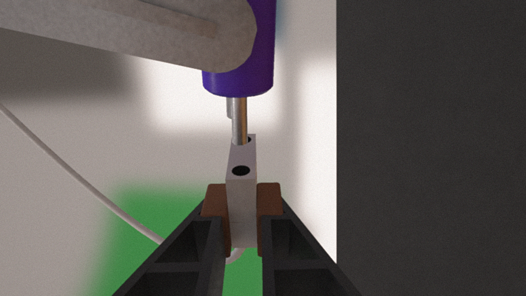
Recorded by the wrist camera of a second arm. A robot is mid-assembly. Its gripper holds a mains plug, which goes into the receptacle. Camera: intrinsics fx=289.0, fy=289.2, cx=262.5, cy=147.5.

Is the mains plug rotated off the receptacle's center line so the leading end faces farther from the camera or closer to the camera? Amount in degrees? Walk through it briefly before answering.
If it were straight, the mains plug would be seen about 63° from end-on
It's seen about 65° from end-on
Its back end leans 65 - 63 = 2° farther from the camera, so its leading end points closer to the camera
So: Closer, 2°

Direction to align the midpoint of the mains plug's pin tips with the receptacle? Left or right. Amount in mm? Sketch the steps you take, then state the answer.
Leading end at (236, 129), receptacle at (242, 153)
Gap along the axis ≈ 8.9 mm
Pushed straight in, it lands at (237, 153)
Its miss has a component of 4.4 px left
Scale that way ≈ 3.05 px/mm
Offset = 4.4 / 3.05 = 1.4 mm
So: Right, 1.4 mm

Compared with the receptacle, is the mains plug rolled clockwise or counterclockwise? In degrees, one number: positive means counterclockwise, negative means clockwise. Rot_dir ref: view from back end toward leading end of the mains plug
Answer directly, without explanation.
10

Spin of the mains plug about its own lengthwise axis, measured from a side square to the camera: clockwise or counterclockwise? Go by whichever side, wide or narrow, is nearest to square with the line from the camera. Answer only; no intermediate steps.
Counterclockwise

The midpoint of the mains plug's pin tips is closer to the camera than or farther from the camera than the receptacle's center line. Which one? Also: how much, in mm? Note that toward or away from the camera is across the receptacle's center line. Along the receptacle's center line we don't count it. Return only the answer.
Farther, 0.5 mm

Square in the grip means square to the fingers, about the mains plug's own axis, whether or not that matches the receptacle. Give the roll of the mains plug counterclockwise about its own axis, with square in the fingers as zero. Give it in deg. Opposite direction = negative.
8
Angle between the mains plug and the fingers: 75°
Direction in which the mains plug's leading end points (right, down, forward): [-0.02, 0.87, 0.49]
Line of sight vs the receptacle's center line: 58°
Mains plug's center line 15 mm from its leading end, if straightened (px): (233, 82)
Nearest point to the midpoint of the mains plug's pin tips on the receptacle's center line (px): (240, 129)
